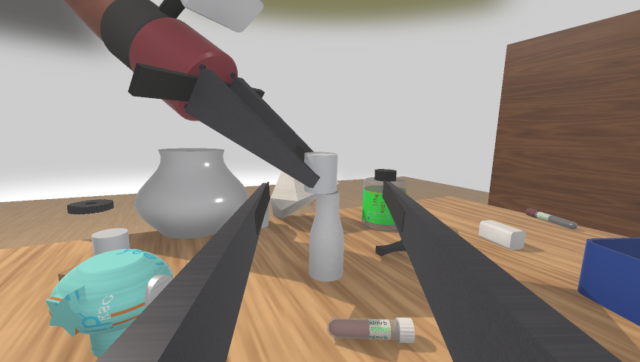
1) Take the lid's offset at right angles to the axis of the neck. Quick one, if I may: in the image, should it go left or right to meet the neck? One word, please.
right
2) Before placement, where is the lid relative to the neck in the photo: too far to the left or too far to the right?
It's too far to the left.
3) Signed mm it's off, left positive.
6 mm
